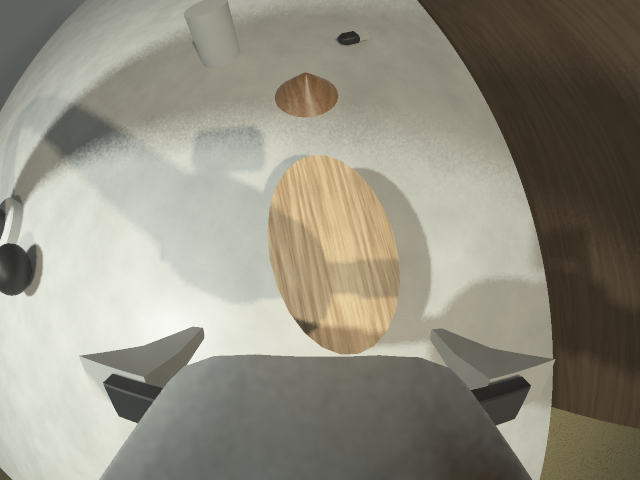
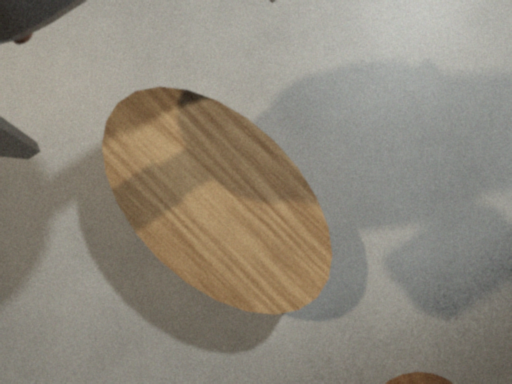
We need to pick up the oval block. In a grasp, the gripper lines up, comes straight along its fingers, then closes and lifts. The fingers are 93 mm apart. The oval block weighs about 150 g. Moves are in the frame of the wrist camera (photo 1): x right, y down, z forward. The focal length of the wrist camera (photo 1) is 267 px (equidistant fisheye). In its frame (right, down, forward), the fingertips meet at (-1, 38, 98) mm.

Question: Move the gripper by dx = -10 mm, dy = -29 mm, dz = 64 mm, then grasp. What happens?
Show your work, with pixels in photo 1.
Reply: Open fingertips: (229, 253) and (377, 255)
Their height above the table: 20 mm
Way in: a finger hits the oval block at (392, 266).
Answer: A finger hits the oval block on the way in.

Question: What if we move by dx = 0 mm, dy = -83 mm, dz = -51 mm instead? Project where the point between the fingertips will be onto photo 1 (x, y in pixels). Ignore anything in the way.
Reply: (315, 36)

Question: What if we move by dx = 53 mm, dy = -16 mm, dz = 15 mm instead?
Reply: (434, 289)

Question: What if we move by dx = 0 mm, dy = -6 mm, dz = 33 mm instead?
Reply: (317, 303)

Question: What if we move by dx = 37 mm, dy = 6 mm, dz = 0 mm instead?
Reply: (408, 348)

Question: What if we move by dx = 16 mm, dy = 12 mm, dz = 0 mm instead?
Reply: (357, 365)

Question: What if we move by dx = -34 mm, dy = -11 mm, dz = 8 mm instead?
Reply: (237, 305)

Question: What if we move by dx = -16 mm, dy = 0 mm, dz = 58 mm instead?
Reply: (290, 303)

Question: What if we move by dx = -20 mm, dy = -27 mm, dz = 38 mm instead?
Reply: (279, 262)
